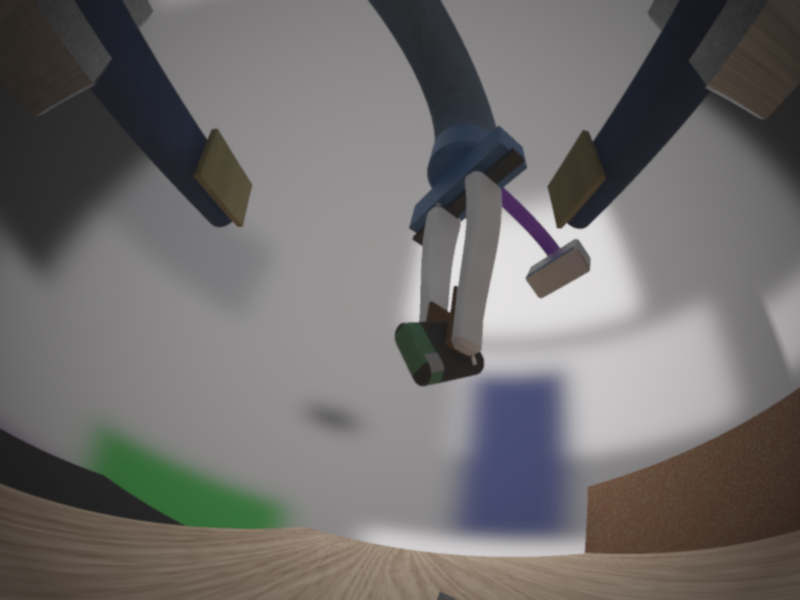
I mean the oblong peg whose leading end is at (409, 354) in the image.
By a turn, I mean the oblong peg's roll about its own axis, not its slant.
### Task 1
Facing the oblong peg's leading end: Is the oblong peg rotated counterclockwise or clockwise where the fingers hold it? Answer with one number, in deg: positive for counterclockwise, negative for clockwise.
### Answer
17

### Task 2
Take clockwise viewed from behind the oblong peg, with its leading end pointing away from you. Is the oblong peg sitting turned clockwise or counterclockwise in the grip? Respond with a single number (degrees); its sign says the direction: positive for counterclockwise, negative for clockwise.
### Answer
-17
